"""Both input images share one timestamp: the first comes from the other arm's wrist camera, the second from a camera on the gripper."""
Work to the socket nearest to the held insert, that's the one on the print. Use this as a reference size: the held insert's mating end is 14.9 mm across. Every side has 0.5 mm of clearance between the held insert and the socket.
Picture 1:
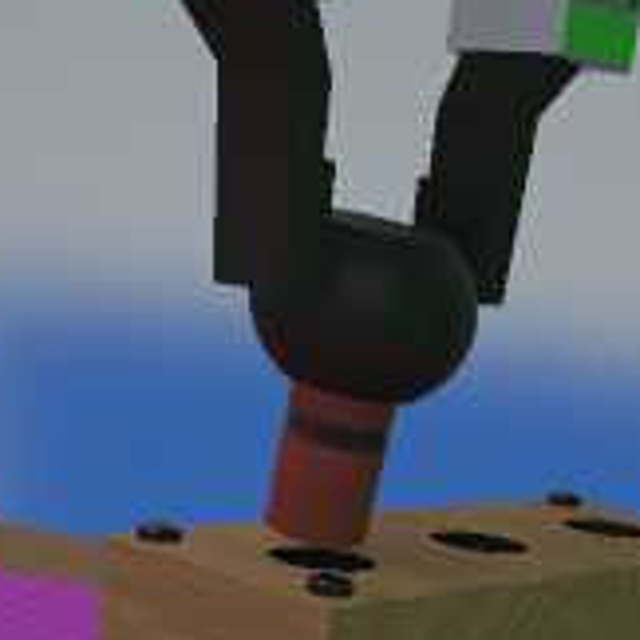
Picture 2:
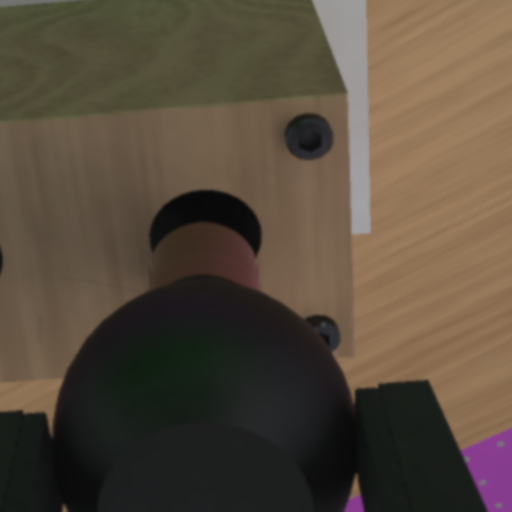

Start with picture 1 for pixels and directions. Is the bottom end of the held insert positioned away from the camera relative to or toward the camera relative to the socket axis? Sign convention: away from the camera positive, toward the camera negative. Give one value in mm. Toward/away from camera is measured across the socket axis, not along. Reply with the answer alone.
2.2
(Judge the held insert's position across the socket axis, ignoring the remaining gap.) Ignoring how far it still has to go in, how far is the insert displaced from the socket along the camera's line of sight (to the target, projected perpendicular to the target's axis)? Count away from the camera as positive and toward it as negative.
+2.2 mm
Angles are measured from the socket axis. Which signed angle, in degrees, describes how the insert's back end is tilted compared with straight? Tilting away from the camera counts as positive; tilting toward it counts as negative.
-5°
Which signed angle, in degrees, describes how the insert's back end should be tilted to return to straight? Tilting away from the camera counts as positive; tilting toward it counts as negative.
+5°
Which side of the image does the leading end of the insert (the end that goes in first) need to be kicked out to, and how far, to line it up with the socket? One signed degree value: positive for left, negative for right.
-6°
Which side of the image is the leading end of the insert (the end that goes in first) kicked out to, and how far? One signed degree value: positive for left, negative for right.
6°
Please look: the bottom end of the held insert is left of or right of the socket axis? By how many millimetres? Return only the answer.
left, 1.6 mm
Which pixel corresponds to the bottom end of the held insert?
(314, 530)
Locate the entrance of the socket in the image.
(322, 558)
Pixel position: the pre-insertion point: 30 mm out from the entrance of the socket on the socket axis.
(347, 336)
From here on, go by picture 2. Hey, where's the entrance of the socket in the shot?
(205, 237)
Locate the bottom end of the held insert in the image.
(203, 269)
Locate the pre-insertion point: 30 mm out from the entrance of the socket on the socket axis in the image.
(211, 413)
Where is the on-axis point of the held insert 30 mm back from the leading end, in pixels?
(204, 427)
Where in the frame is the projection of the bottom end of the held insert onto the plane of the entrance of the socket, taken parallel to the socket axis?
(203, 253)
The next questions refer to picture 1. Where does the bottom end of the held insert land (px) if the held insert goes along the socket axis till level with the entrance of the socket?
(311, 554)
